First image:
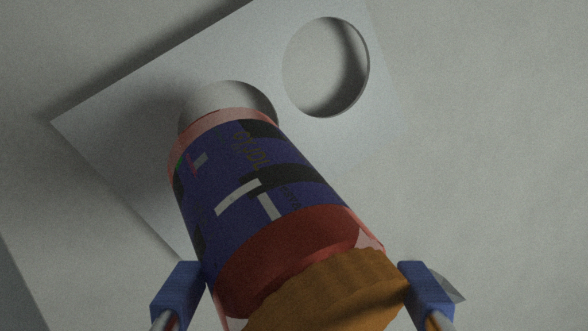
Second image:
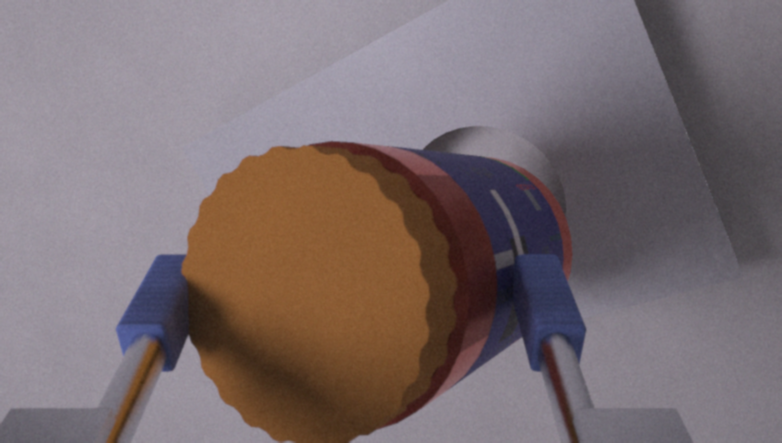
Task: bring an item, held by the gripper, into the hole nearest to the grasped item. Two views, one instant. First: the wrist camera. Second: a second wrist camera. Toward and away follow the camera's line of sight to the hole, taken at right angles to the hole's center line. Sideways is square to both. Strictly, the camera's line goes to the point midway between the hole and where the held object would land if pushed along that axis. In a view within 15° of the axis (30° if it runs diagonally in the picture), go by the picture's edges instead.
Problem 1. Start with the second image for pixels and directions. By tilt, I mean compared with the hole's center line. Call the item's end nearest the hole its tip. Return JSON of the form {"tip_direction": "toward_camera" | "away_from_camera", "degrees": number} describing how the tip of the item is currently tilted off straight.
{"tip_direction": "away_from_camera", "degrees": 13}
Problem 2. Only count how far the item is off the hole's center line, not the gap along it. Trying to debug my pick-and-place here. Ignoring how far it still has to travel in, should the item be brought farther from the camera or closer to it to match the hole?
Farther
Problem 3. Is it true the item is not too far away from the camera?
Yes
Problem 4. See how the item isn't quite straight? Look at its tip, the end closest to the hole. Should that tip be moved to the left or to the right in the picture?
Left
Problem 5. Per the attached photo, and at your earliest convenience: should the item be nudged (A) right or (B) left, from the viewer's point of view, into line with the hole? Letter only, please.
B
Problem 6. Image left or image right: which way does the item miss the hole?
Image right
